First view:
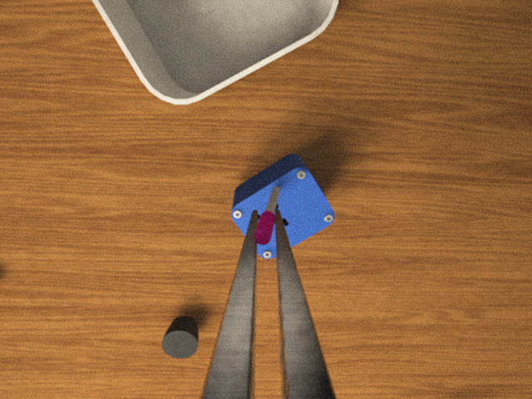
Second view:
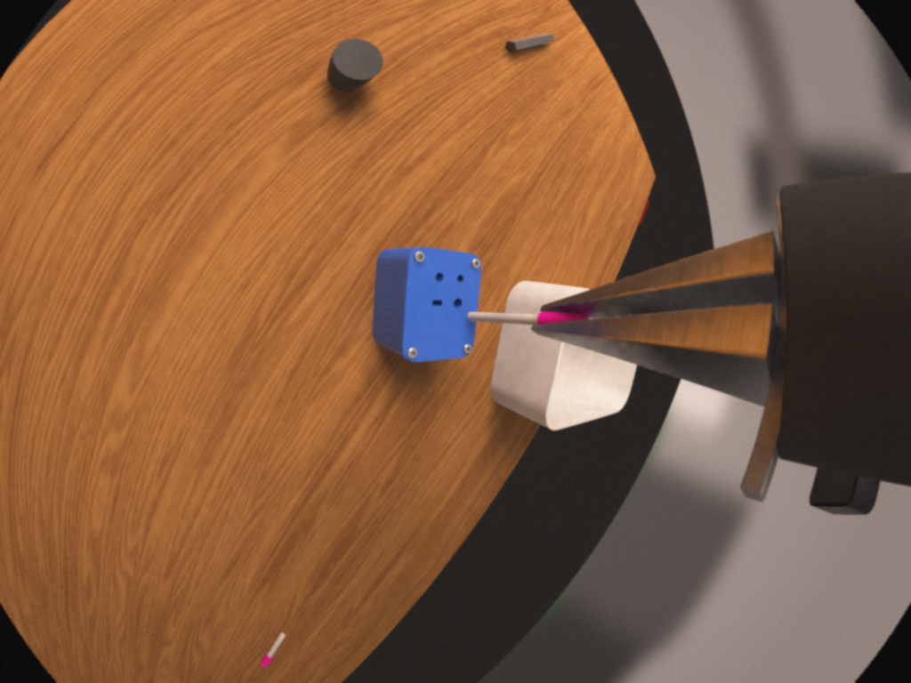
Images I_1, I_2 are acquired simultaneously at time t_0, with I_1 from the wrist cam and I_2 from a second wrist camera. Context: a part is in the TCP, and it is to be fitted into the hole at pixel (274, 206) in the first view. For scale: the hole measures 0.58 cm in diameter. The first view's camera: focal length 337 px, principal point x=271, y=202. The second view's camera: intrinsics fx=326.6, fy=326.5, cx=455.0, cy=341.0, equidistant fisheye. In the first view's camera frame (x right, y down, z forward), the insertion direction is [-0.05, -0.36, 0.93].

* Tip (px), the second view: x=470, y=316
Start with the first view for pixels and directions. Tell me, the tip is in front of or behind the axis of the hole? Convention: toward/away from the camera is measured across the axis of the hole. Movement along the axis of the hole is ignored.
In front
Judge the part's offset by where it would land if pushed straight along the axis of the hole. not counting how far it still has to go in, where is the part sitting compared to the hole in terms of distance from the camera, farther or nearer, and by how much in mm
nearer, 11.5 mm
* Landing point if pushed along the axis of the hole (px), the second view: x=469, y=316
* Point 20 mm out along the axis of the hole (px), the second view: x=481, y=308
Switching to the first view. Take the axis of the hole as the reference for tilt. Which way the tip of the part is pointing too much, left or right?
It points too much to the right.
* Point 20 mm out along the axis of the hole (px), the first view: x=276, y=218
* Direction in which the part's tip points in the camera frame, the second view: [-0.68, -0.09, 0.73]
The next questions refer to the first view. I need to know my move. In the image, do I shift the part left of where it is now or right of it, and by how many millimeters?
Left of it, 3.2 mm
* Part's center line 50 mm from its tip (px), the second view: x=543, y=320
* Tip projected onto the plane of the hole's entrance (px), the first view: x=276, y=189
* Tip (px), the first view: x=276, y=189
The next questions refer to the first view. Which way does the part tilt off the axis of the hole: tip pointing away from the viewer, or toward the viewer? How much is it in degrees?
Away, 2.9°
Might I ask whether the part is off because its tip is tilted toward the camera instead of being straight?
No
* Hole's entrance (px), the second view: x=458, y=303
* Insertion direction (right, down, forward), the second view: [-0.59, -0.21, 0.78]
